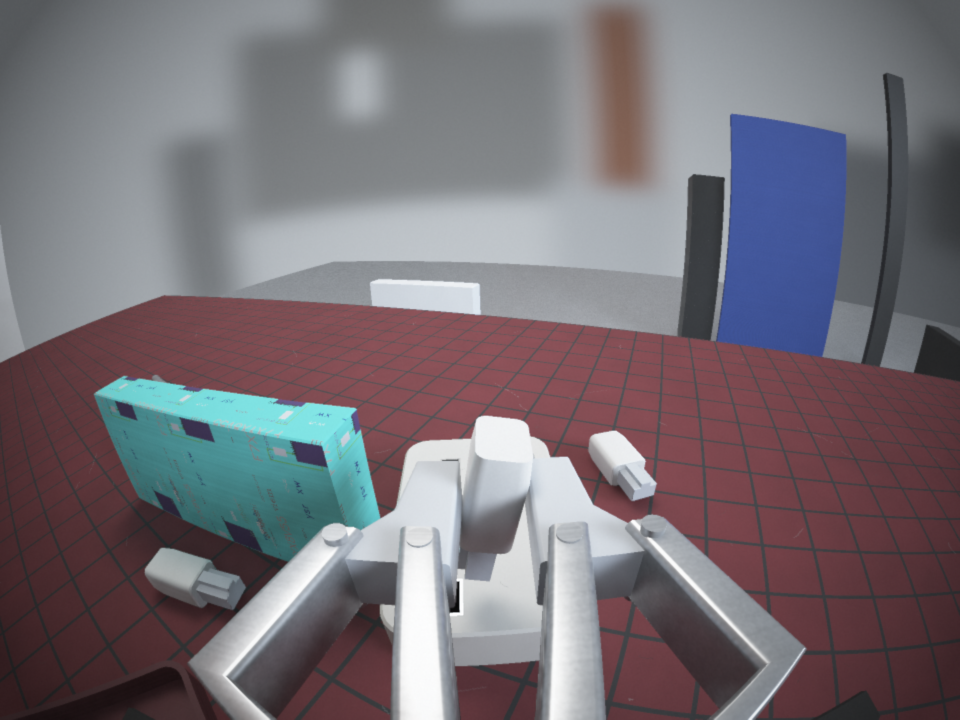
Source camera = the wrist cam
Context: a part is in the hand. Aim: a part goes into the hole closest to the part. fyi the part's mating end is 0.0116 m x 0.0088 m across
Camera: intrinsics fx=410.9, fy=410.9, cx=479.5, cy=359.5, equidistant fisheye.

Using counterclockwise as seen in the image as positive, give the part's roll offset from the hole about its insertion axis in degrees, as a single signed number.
-3.2
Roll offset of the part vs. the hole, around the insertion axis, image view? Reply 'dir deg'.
cw 3.2
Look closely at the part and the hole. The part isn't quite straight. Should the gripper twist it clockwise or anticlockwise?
anticlockwise
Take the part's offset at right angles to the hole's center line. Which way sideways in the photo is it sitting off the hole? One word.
right
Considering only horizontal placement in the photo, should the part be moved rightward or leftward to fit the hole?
It should be moved leftward.
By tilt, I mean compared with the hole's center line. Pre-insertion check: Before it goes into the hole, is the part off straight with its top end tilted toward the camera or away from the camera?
Its top end is tilted 1.9° toward the camera.
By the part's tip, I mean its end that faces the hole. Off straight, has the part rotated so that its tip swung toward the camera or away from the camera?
Away from the camera
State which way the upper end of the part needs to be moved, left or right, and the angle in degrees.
Left, 9.4 degrees
